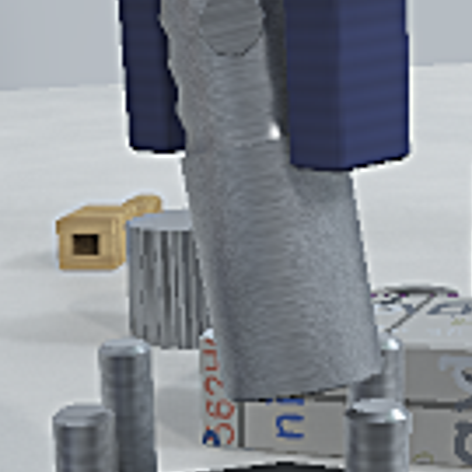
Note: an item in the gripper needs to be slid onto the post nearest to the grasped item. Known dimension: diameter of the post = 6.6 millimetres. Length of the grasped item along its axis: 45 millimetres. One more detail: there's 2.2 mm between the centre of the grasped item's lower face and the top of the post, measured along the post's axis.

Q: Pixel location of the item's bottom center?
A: (303, 383)
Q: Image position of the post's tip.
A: (376, 405)
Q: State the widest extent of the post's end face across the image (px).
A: 50 px
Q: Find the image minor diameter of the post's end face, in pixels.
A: 13 px
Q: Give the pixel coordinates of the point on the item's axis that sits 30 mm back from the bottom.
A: (250, 85)
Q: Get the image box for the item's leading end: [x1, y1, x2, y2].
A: [224, 364, 383, 402]
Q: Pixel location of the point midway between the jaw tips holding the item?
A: (260, 153)
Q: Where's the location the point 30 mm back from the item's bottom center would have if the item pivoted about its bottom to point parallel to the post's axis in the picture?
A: (298, 79)
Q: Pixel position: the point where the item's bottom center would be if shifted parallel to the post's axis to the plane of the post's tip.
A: (303, 404)
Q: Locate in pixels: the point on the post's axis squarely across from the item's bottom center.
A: (376, 384)
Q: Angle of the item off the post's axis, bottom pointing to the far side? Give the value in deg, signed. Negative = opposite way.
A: -6
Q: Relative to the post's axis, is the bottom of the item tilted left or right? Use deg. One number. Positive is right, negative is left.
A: 9
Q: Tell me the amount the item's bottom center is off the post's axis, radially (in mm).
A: 7.4 mm
